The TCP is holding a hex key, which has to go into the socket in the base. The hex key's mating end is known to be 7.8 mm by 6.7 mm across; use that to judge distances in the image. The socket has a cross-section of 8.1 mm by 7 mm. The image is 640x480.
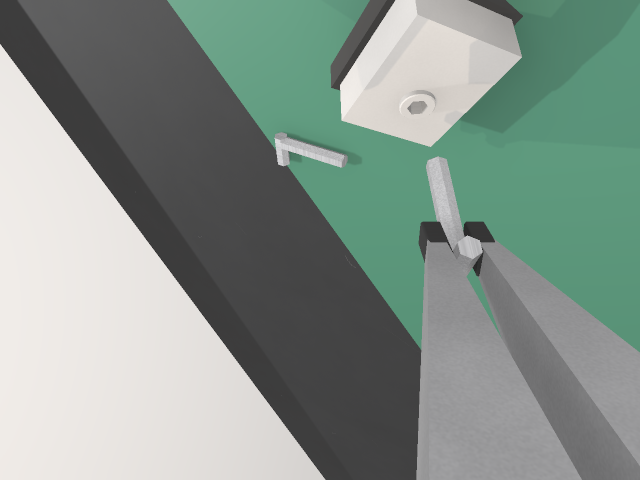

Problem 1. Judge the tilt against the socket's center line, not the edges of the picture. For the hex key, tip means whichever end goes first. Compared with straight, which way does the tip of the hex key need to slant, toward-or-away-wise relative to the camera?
Away from the camera
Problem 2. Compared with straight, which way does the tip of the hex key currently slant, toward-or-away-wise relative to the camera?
Toward the camera
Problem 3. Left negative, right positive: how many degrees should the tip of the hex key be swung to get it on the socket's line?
3.3°
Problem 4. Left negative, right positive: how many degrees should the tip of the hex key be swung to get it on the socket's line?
3.3°
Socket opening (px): (417, 107)
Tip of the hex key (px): (435, 161)
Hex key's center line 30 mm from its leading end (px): (452, 236)
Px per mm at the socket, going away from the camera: 1.8
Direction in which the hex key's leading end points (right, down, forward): [-0.08, -0.89, 0.44]
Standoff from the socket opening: 26.2 mm
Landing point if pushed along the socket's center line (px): (427, 105)
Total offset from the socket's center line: 3.8 mm
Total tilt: 3.8°
